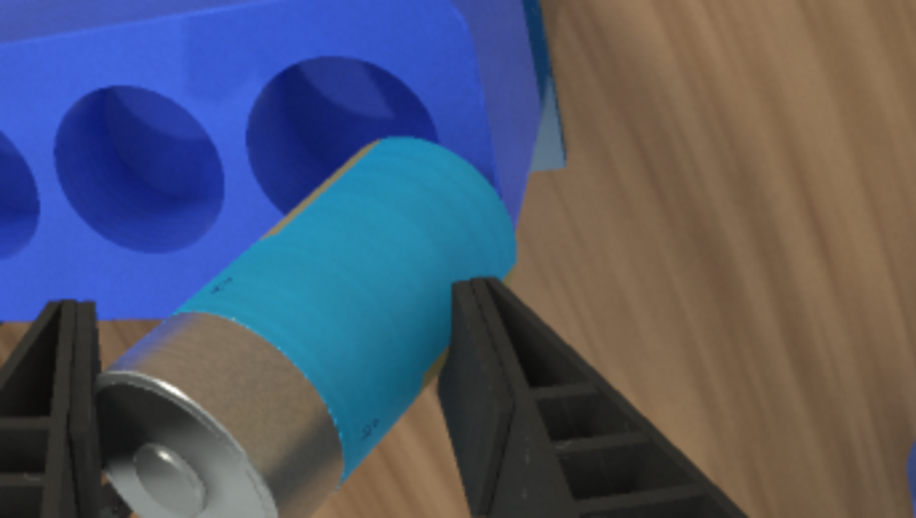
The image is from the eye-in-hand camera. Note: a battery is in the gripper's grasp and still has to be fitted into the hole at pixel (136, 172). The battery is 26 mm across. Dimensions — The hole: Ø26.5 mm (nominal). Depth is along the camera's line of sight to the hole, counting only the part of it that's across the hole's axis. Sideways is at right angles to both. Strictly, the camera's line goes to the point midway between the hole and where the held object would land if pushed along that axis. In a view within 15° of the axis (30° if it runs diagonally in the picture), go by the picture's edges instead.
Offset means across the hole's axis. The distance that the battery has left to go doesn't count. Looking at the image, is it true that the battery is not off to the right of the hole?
No
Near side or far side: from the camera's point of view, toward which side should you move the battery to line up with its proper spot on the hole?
Far side
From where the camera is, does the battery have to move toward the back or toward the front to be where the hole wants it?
back
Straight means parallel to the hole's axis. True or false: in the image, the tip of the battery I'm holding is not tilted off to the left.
True
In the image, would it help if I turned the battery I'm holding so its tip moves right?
No
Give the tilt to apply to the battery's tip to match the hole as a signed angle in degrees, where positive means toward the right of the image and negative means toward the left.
-12°
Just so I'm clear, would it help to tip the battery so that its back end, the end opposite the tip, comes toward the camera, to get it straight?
Yes
